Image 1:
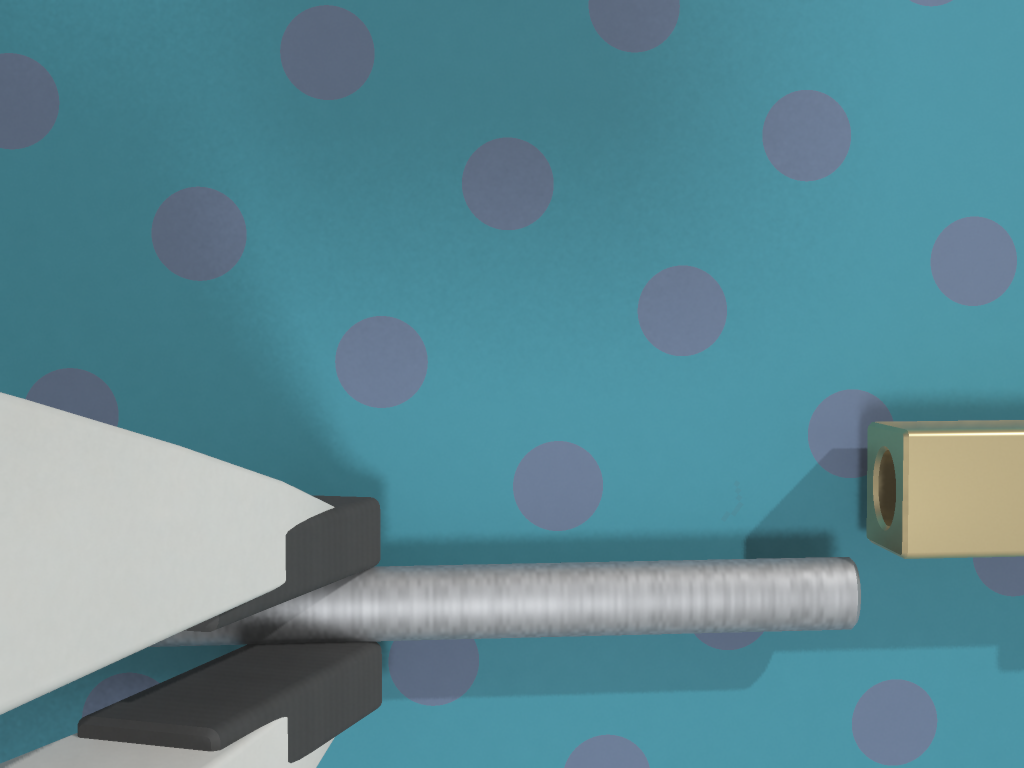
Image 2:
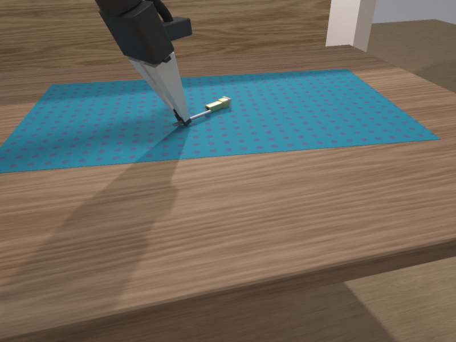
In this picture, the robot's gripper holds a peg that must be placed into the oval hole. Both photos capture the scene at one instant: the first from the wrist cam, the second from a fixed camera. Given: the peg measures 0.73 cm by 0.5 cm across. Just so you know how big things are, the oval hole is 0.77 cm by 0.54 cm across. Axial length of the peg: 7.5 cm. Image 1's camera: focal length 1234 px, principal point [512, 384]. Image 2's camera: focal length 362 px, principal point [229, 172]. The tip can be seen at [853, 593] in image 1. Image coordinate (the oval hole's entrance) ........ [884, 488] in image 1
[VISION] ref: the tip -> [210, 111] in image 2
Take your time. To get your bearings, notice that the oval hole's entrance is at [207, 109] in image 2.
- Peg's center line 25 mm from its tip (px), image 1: [607, 598]
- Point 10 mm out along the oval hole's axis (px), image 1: [786, 489]
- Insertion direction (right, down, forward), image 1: [1.00, -0.01, 0.07]
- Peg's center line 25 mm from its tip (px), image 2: [198, 115]
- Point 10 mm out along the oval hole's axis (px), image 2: [203, 110]
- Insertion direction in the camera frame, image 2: [0.73, -0.38, 0.57]
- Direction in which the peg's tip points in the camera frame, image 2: [0.73, -0.38, 0.57]
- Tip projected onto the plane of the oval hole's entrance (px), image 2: [211, 110]
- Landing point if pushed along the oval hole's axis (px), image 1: [882, 592]

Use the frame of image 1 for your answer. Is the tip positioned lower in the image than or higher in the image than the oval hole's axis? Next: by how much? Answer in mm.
10.4 mm lower

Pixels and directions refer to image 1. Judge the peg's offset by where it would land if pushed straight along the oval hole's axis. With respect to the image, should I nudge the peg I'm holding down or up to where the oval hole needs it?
up

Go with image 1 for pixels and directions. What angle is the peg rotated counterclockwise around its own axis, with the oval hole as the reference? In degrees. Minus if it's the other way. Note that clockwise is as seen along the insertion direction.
2

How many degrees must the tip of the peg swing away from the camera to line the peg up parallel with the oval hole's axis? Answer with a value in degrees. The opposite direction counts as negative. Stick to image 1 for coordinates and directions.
0

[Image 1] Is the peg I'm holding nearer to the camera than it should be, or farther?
It's farther than it should be.

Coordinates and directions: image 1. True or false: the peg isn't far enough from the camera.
False

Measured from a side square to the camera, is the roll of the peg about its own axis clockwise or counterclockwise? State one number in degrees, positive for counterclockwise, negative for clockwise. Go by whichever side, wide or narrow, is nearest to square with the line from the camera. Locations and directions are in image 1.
-11

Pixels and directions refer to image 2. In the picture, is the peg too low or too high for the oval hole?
It's too low in the picture.

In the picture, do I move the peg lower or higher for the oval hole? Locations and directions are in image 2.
Move it higher in the picture.
